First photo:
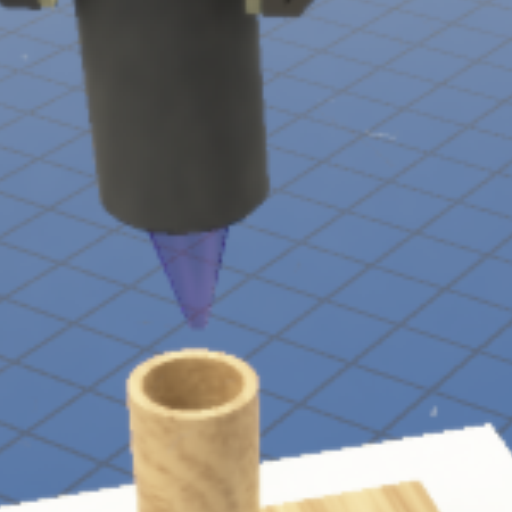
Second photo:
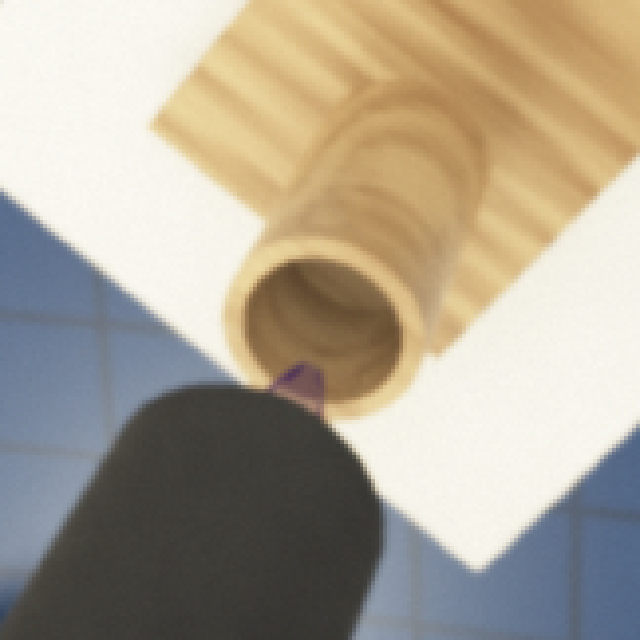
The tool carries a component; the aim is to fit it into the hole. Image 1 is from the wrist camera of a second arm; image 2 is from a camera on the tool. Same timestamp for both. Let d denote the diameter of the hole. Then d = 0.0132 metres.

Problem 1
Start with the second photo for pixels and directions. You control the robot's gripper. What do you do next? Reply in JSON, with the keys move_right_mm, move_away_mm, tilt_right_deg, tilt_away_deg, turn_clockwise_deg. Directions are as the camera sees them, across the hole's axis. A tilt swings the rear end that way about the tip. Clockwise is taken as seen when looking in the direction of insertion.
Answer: {"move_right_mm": -0.5, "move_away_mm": 0.8, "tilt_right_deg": 1, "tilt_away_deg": -3, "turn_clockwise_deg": 0}
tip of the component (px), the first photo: [197, 324]
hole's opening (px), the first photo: [192, 383]
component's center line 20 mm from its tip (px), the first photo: [183, 175]
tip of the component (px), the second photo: [307, 376]
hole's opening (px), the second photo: [321, 331]
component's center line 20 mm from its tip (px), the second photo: [235, 523]
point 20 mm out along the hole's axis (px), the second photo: [261, 458]
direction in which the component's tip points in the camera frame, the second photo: [0.35, -0.37, 0.86]
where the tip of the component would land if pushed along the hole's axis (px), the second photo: [331, 325]
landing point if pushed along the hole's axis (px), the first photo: [200, 383]
